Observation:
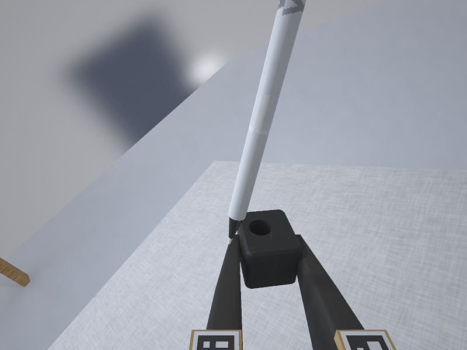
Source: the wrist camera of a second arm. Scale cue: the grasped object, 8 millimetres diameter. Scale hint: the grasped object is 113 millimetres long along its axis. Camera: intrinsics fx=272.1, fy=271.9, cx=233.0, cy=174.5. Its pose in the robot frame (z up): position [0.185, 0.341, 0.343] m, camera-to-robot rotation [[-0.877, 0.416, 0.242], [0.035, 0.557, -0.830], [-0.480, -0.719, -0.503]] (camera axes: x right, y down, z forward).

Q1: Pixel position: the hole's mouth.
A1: (260, 227)
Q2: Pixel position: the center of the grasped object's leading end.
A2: (229, 243)
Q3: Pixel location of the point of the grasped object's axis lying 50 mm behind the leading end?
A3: (254, 148)
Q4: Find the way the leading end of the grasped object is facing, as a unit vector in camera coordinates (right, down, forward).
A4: [-0.20, 0.87, 0.46]
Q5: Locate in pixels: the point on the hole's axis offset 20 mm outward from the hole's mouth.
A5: (262, 197)
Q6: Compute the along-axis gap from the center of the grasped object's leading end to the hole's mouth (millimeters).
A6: 7.0 mm
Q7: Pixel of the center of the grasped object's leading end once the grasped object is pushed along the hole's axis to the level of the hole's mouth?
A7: (229, 254)
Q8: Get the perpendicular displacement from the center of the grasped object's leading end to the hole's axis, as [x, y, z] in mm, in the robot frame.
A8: [-14.8, -19.2, -9.6]
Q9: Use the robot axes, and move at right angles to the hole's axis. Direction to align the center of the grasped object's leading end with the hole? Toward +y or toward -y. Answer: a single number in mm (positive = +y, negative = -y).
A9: -19.2
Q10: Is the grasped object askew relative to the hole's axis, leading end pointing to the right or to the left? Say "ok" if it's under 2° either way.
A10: left
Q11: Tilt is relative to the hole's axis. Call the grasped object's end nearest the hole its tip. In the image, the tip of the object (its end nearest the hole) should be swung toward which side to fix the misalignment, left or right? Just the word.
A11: right
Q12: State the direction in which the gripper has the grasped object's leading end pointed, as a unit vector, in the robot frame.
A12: [0.65, 0.10, -0.75]
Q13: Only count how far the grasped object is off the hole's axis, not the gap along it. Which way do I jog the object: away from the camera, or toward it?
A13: away
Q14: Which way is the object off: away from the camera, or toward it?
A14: toward
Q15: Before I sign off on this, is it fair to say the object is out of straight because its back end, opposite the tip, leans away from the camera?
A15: Yes
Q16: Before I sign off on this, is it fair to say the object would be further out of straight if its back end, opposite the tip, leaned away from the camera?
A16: Yes
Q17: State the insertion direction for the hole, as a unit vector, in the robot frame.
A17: [0.49, 0.06, -0.87]
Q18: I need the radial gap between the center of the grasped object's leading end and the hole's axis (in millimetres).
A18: 26.1 mm
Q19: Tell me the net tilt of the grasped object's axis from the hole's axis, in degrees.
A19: 12°
